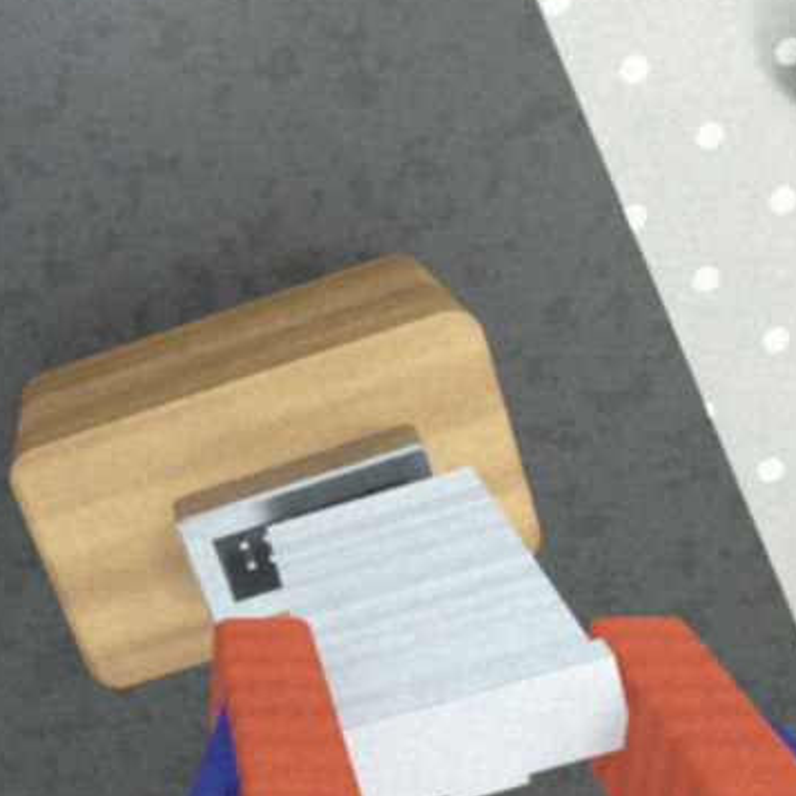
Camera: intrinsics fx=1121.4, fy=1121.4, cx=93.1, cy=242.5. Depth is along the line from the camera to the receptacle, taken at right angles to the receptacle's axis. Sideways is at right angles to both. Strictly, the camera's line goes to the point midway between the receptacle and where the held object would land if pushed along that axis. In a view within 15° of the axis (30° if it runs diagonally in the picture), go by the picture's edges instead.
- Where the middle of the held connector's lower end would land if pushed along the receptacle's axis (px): [364, 503]
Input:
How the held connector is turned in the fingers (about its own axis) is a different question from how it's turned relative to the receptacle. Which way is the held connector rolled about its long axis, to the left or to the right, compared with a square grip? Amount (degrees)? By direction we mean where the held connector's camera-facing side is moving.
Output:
19 degrees left
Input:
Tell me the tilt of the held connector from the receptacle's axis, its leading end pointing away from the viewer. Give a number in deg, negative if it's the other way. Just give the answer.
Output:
-1
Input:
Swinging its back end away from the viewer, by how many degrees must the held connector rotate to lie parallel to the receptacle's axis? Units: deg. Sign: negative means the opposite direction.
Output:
-1
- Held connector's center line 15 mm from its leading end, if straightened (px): [419, 617]
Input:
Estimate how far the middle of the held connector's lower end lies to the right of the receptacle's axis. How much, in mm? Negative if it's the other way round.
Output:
5.9
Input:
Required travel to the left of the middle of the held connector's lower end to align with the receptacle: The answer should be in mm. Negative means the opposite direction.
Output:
5.9
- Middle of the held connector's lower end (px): [376, 527]
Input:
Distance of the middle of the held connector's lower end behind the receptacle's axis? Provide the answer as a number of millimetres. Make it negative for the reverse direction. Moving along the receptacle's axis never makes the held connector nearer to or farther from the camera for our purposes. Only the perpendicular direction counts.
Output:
-2.3
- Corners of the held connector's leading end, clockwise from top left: [265, 525], [469, 464], [487, 530], [286, 588]
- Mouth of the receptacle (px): [318, 541]
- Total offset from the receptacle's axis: 6.3 mm
